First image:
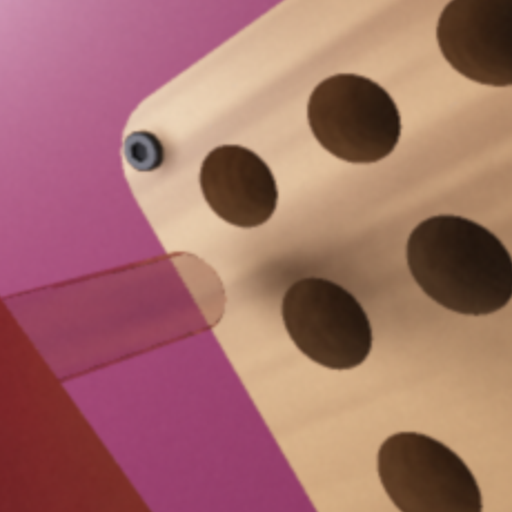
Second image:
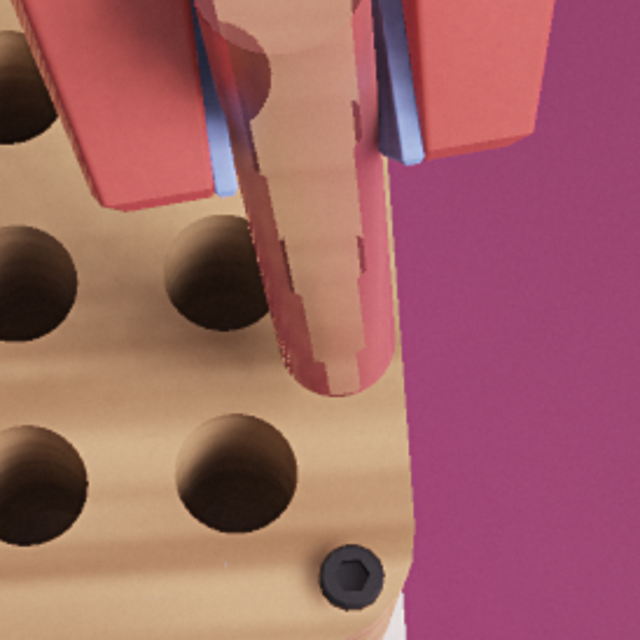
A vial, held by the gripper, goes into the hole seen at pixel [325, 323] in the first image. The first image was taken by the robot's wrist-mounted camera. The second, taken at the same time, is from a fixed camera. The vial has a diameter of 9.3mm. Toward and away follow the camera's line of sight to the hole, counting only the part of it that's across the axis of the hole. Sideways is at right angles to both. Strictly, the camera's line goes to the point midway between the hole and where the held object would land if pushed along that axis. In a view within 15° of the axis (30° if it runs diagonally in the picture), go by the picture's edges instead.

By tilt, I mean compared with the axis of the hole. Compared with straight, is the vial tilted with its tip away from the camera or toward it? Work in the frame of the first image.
It's tilted with its tip away from the camera.
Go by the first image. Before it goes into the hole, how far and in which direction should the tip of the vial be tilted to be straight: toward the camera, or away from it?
5° toward the camera
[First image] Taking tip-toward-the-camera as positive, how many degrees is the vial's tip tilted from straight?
-5 degrees
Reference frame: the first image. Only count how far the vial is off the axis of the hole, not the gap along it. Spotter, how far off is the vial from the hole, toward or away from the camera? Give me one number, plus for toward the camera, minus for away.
-9.2 mm
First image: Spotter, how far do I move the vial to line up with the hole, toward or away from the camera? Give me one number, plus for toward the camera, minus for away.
+9.2 mm
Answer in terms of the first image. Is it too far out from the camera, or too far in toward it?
Too far out from the camera, 9.2 mm.
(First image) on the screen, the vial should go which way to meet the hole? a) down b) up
a
